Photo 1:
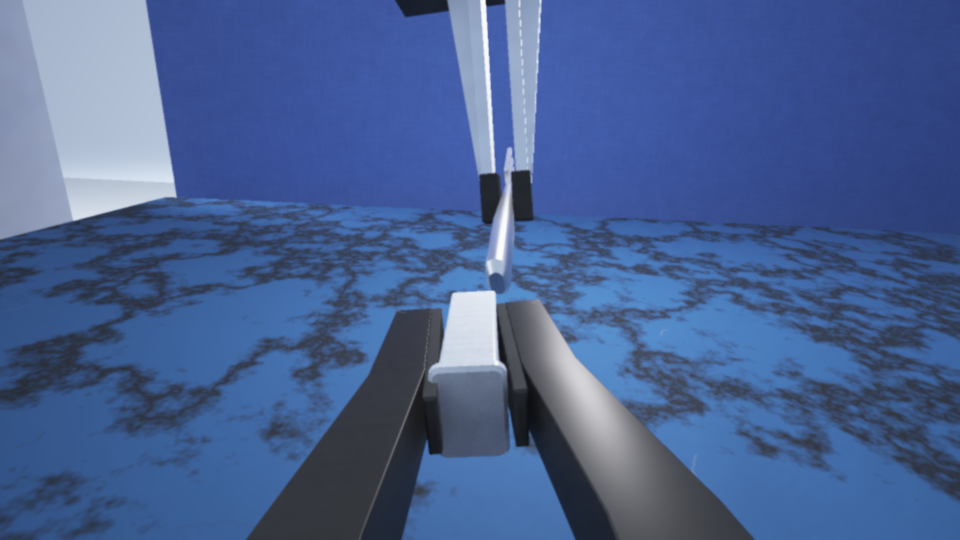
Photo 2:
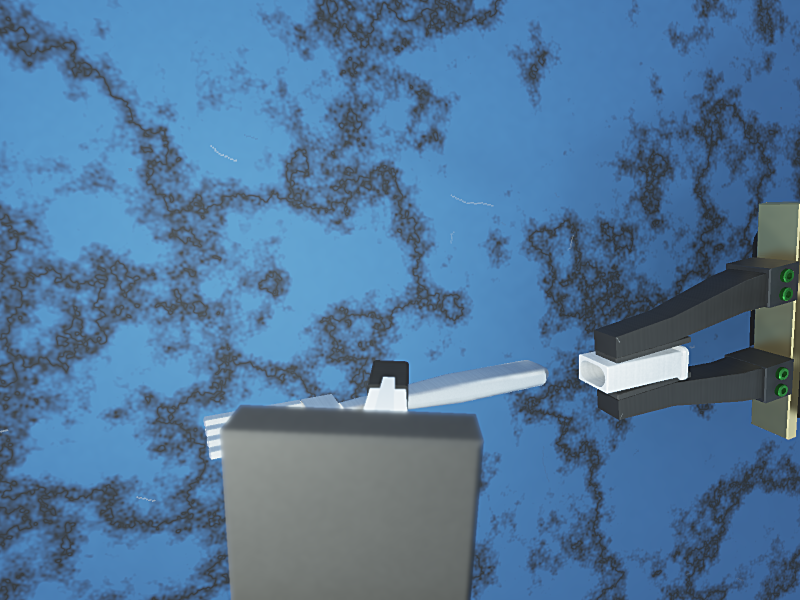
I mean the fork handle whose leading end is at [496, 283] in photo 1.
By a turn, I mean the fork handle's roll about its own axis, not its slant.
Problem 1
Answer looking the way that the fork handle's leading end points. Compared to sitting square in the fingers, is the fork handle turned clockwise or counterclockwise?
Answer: clockwise
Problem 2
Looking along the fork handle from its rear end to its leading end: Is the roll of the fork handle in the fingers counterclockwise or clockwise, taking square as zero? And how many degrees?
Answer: clockwise, 3°
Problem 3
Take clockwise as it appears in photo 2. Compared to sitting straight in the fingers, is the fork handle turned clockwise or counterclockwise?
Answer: clockwise
